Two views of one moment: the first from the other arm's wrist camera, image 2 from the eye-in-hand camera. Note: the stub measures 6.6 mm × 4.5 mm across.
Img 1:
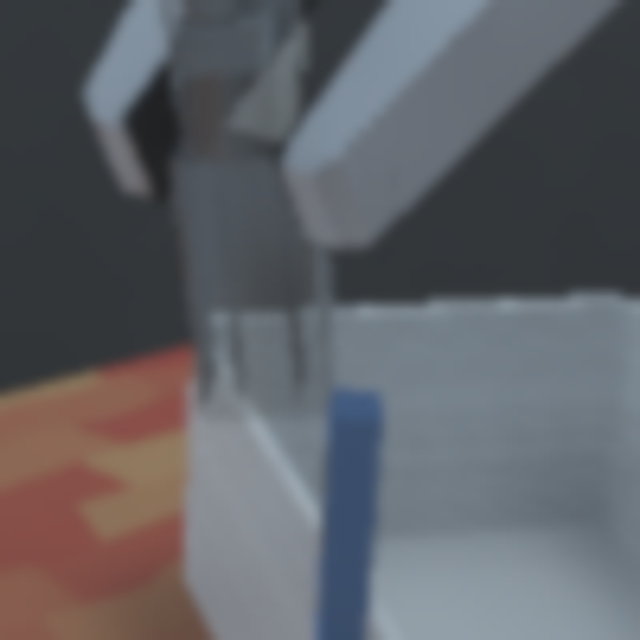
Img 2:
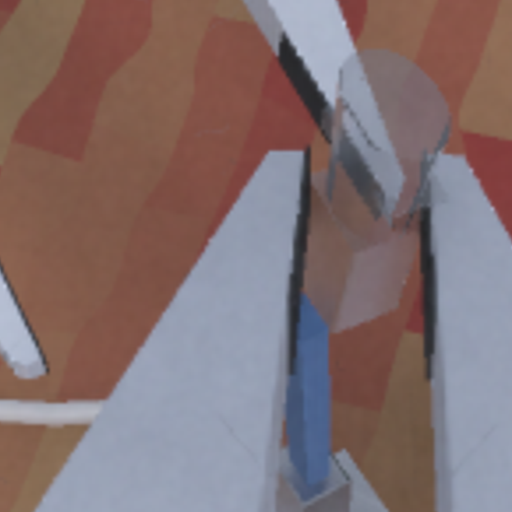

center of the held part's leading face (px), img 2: [343, 286]

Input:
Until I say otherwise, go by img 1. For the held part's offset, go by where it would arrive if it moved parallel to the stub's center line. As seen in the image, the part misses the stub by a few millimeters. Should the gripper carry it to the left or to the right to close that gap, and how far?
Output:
To the right, 7.2 mm

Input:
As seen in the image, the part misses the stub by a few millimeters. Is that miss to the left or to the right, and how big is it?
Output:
To the left, 7.2 mm

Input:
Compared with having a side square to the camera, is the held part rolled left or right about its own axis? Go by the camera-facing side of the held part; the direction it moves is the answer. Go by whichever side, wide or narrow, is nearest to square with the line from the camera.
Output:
left
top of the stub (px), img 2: [302, 317]
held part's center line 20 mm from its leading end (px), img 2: [365, 209]
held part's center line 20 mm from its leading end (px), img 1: [246, 161]
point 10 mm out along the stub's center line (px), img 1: [363, 291]

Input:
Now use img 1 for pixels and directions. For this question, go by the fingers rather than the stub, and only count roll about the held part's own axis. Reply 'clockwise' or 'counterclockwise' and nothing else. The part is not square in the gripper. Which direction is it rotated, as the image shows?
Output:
counterclockwise

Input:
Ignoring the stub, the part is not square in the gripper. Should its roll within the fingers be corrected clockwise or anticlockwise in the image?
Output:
Clockwise
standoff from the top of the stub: 0.0009 m

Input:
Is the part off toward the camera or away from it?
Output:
toward

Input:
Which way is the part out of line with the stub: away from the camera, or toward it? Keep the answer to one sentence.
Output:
It is out of line toward the camera.
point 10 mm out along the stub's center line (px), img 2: [300, 286]
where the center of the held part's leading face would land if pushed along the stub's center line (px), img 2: [343, 289]
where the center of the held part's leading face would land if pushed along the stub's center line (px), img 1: [271, 402]
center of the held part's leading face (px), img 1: [271, 392]
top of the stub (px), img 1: [355, 403]

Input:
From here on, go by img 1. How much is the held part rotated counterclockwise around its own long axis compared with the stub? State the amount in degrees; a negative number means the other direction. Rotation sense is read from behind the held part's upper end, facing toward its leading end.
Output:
-5

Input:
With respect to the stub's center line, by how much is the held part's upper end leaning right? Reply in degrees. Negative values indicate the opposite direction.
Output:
-8

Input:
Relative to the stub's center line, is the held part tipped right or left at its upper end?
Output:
left
